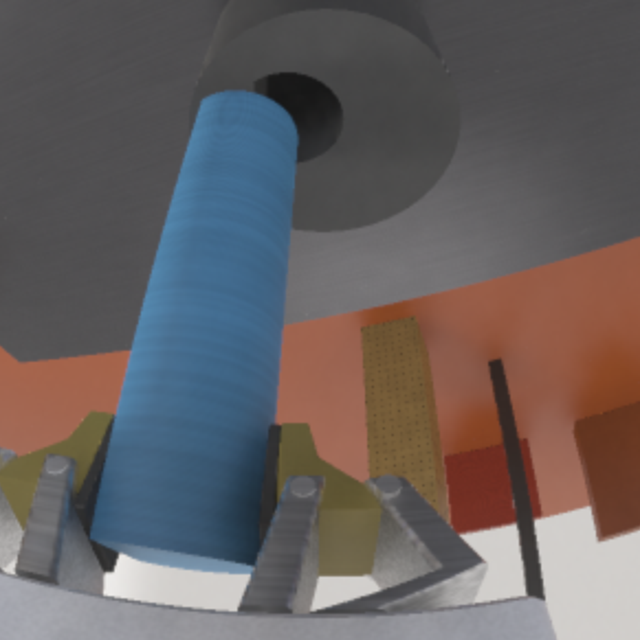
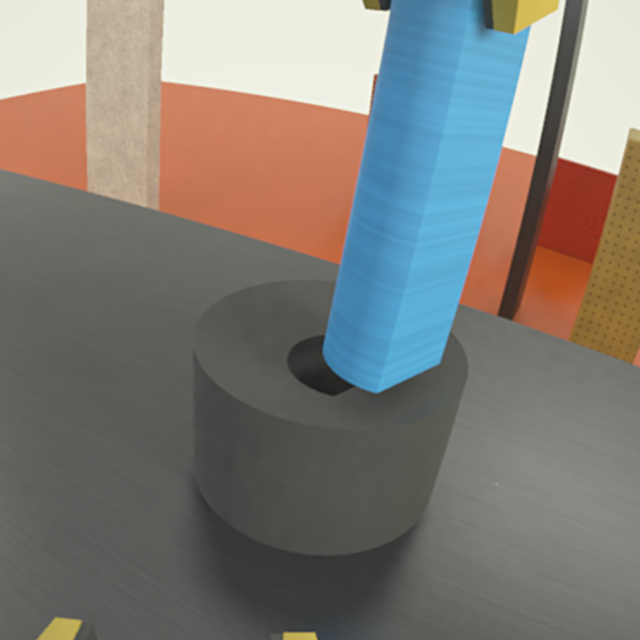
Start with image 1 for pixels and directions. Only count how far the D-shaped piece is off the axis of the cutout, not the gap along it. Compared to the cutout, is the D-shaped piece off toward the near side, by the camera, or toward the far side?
Toward the far side, 2.1 mm.

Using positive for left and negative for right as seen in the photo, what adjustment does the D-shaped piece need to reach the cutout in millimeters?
-16.0 mm

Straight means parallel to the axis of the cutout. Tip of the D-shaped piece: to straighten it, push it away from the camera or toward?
Away

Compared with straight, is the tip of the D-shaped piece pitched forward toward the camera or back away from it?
The tip is pitched forward toward the camera.

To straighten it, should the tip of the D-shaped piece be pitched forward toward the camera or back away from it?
The tip should be pitched back away from the camera.
